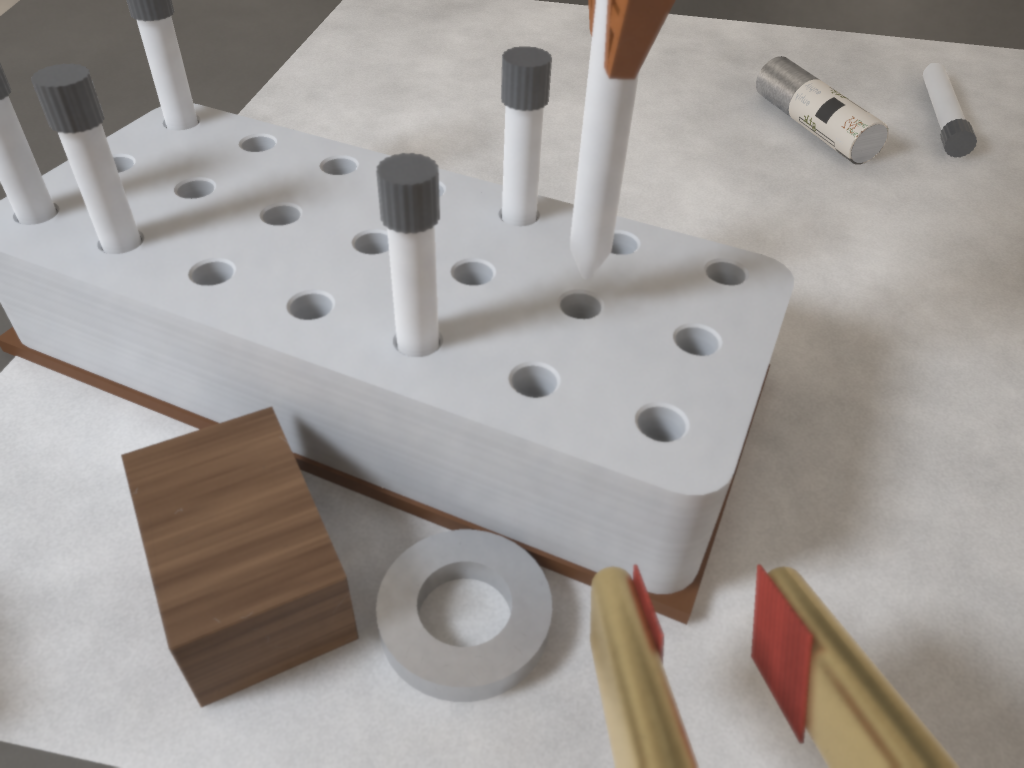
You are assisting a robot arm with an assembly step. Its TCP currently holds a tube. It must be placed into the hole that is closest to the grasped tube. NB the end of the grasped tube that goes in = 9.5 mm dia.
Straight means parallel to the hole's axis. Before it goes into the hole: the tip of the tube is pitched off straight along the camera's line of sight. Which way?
Away from the lens
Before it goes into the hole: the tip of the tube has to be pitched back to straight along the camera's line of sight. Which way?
Toward the lens
